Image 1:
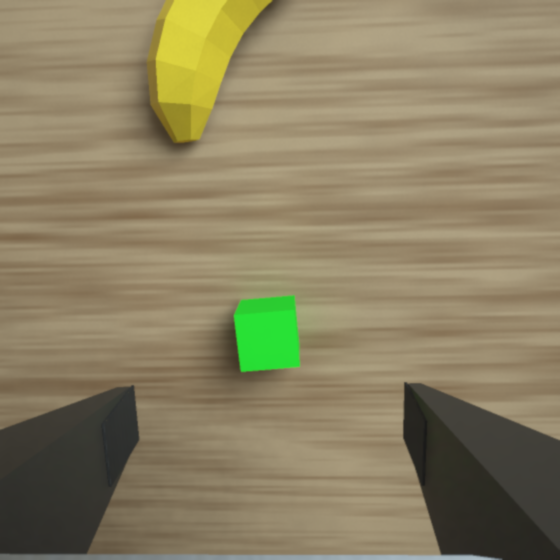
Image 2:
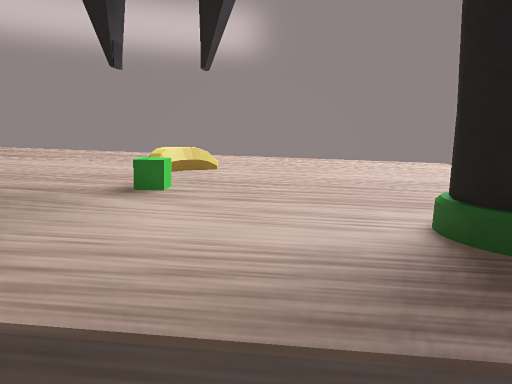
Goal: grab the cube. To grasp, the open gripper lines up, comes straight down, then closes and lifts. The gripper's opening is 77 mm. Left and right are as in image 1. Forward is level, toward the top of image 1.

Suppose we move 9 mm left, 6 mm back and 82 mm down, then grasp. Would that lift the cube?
Yes

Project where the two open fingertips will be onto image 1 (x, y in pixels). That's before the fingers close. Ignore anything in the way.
(175, 338) and (343, 336)

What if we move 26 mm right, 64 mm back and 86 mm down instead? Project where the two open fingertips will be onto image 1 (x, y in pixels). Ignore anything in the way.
(255, 449) and (413, 448)

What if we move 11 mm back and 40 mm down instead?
(172, 388) and (379, 385)

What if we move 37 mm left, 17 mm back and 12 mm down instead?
(41, 439) and (277, 437)

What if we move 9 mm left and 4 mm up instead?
(100, 418) and (371, 415)

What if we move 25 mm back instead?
(142, 488) and (398, 487)

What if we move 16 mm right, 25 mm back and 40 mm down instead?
(216, 423) and (420, 421)
